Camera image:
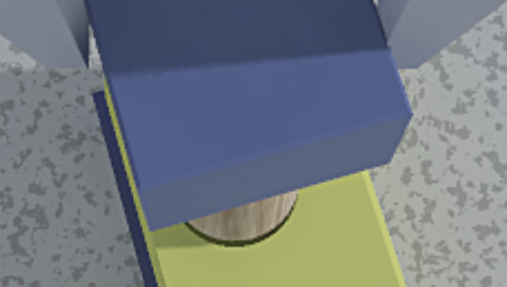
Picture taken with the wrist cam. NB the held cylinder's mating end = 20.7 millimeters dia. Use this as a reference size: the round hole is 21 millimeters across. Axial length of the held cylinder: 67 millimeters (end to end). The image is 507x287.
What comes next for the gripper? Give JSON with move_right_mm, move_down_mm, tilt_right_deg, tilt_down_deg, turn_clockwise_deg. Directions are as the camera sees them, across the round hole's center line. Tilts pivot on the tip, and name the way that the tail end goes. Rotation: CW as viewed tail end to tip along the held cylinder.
{"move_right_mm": 0.0, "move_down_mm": 0.1, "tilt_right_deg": 0, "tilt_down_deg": -1, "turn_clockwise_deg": 0}
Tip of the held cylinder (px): (234, 177)
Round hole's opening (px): (234, 184)
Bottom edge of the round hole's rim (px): (234, 247)
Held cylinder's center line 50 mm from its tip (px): (235, 74)
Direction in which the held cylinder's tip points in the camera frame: [0.00, 0.26, 0.96]
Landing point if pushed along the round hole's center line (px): (234, 183)
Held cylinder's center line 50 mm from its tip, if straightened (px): (235, 70)
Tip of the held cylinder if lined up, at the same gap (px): (234, 177)
